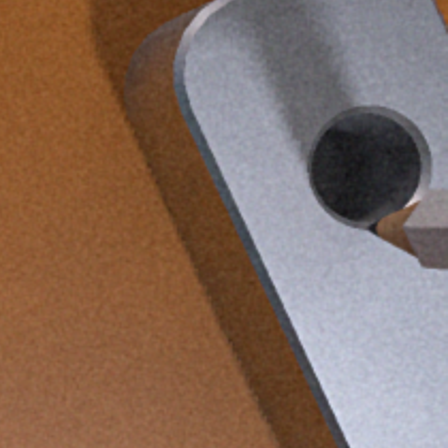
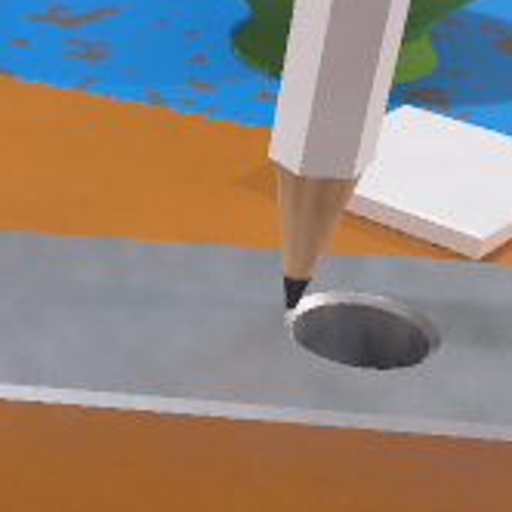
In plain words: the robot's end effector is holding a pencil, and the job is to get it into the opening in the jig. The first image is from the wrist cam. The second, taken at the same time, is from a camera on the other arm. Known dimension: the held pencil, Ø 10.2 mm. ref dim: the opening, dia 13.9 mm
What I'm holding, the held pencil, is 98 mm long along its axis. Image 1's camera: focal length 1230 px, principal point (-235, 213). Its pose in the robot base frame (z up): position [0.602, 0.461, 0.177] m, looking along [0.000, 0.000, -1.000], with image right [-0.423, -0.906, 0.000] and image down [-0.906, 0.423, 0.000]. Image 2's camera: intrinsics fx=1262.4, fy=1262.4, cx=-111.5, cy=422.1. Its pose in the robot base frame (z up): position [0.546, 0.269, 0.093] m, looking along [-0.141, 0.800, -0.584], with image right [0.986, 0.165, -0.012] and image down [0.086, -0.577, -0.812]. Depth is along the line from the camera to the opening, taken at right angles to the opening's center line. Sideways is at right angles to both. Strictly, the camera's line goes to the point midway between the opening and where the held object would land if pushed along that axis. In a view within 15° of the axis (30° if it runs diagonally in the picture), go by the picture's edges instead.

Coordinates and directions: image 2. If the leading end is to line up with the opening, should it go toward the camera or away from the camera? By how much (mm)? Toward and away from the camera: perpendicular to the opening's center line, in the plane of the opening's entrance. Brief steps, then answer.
Image 2: leading end at (290, 307), opening at (361, 328)
Image 1: leading end at (371, 228), opening at (370, 167)
Let g be the gap along the axis, d the offset away from image 2's camera, and s the offset to the right in image 2
s ≈ -7.5 mm
In image 2 it looks 0.8 mm out along the axis: 0.87 g + 0.49 d + 0.01 s = 0.8
In image 1 it looks -0.3 mm out along the axis: 0.44 g - 0.89 d - 0.14 s = -0.3
Solving: g = 0.1 mm, d = 1.6 mm
So: Toward, 1.6 mm

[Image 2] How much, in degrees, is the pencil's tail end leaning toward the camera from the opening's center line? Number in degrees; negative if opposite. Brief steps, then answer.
If it were straight, the pencil would be seen about 61° from end-on
It's seen about 61° from end-on
Its tail end leans 61 - 61 = 0°
So: 0

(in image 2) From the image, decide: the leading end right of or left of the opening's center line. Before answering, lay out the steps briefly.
Leading end at (290, 307), opening at (361, 328)
Gap along the axis ≈ 0.1 mm
Pushed straight in, it lands at (290, 308)
Its miss has a component of 73.7 px left
Scale that way ≈ 9.83 px/mm
Offset = 73.7 / 9.83 = 7.5 mm
So: Left

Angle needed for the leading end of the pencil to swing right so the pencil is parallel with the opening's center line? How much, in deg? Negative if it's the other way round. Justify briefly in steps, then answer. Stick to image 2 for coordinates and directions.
Leading end at (290, 307)
30 mm back along its center line: (345, 32)
If it were straight, that would be at (345, 32)
The difference has a component of 0.0 px left
At about 11.1 px/mm, that's 0.0 / 11.1 = 0.0 mm
Its tail end leans asin(0.0 / 30) = 0° that way
So: 0
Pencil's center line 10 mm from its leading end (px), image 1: (413, 229)
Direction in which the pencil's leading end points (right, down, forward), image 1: [0.00, 0.00, 1.00]
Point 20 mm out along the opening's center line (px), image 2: (404, 151)
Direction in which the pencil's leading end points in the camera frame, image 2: [0.01, 0.81, 0.58]
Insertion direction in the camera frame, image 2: [0.01, 0.81, 0.58]
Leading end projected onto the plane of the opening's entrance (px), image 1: (371, 228)
